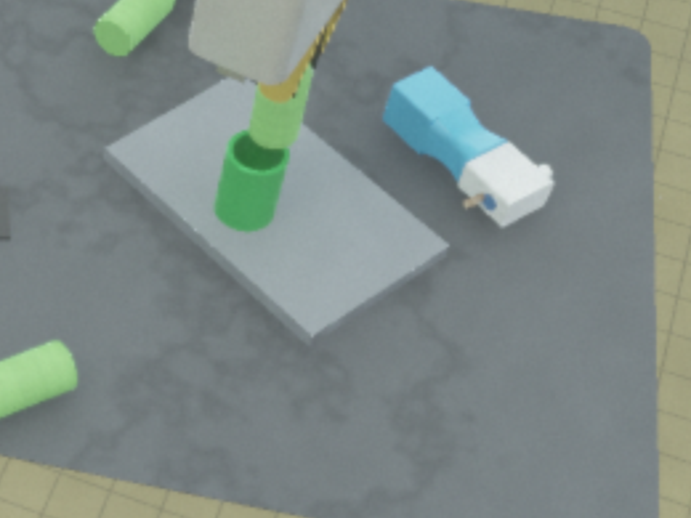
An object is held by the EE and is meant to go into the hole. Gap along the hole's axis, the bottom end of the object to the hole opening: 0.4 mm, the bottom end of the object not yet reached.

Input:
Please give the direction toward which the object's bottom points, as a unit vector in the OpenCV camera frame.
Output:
[0.04, 0.60, 0.80]
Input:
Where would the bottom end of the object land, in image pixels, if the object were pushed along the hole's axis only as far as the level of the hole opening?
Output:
(273, 132)
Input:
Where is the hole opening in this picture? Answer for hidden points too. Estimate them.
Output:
(258, 151)
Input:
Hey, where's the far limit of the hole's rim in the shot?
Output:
(262, 133)
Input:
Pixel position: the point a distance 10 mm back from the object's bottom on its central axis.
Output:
(277, 111)
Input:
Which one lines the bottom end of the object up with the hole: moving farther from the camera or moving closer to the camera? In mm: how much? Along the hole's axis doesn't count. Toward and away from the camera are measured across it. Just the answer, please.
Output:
10.4 mm closer
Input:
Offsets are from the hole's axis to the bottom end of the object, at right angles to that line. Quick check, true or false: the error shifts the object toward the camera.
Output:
False
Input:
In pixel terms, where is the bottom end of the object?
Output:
(273, 131)
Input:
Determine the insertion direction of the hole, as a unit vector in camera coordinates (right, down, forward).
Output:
[0.00, 0.60, 0.80]
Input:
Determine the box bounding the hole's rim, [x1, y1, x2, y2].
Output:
[232, 132, 284, 170]
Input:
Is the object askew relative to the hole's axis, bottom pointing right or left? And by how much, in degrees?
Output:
2° right
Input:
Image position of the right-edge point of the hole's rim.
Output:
(283, 157)
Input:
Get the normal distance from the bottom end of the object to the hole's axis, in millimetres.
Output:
10.9
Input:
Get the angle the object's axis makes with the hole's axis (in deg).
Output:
2
